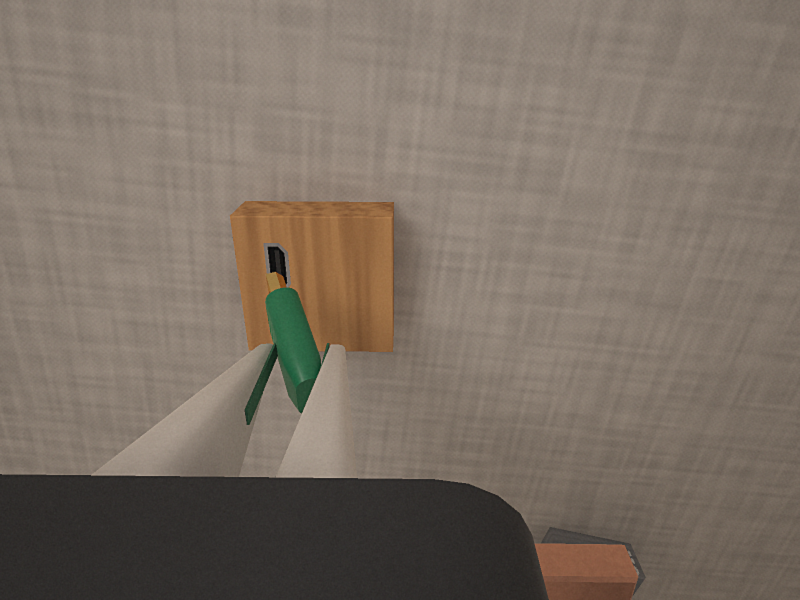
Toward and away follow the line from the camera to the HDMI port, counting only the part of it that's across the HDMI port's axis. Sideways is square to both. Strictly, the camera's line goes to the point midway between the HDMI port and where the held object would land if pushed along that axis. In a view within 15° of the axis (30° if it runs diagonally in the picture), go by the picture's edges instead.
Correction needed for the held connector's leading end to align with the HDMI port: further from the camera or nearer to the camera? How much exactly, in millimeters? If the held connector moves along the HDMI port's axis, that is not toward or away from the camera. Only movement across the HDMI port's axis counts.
further, 2.8 mm
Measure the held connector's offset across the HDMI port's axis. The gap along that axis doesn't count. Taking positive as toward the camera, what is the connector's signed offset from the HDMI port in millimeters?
+2.8 mm
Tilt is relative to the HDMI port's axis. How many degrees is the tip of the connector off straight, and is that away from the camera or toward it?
7.8°, toward the camera
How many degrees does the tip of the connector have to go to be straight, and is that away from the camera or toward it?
7.8°, away from the camera
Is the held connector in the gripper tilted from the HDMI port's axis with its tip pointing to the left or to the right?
left
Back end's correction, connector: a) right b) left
b
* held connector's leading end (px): (276, 289)
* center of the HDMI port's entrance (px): (277, 268)
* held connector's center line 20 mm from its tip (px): (293, 343)
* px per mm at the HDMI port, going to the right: 3.3
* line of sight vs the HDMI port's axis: 26.0 deg
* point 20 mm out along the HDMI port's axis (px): (262, 295)
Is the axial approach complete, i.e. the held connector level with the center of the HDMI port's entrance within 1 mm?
no
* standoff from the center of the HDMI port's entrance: 18.2 mm
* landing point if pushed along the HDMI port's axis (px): (289, 265)
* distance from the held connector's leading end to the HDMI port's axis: 3.8 mm
